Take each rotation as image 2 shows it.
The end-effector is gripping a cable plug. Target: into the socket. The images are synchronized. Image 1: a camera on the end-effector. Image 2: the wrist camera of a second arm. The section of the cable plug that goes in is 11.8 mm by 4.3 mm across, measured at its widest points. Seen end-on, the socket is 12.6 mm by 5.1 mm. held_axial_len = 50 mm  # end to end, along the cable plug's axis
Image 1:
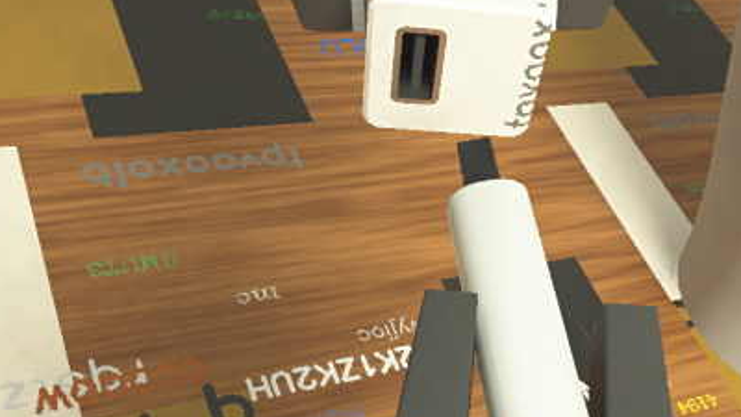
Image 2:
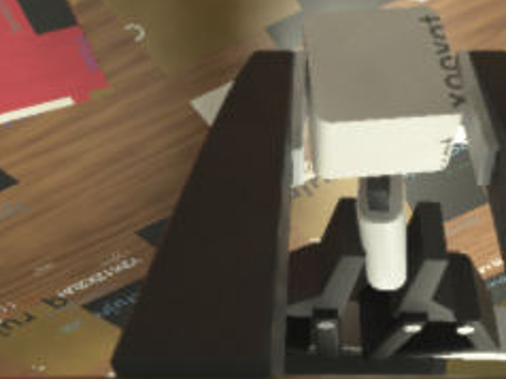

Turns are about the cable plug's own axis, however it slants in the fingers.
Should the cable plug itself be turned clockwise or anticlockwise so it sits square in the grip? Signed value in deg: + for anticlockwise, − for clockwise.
7.3
